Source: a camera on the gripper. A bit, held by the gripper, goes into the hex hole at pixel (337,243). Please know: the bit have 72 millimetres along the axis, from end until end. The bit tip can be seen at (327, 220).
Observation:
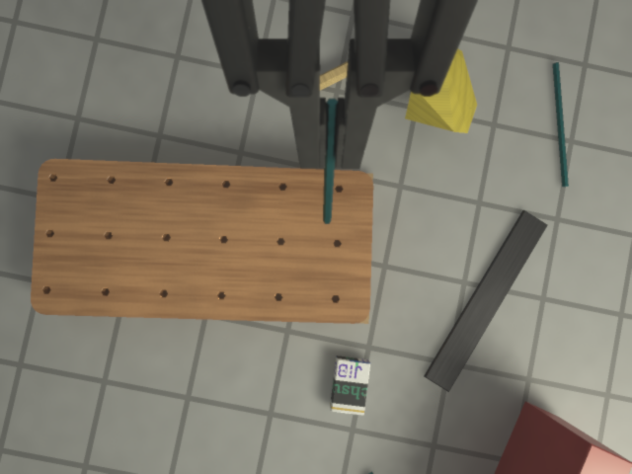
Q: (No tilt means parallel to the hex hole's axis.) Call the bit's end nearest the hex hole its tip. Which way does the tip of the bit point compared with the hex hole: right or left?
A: Right
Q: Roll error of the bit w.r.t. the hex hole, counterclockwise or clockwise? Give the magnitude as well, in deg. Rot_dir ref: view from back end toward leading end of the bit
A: Unclear from this view: somewhere between 5° clockwise and 27° counterclockwise. I'd look again from closer, or from another side.
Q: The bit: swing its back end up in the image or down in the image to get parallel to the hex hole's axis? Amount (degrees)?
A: down, 25°
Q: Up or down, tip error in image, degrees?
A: Down 25°
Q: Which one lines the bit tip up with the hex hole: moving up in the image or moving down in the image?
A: down
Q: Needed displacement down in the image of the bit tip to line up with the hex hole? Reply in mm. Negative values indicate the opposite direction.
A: 9
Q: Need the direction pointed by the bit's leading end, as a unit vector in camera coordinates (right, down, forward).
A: [0.00, 0.47, 0.88]
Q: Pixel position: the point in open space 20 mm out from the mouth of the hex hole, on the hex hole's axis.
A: (340, 242)
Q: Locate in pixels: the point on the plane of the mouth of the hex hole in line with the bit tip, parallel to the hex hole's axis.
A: (323, 225)
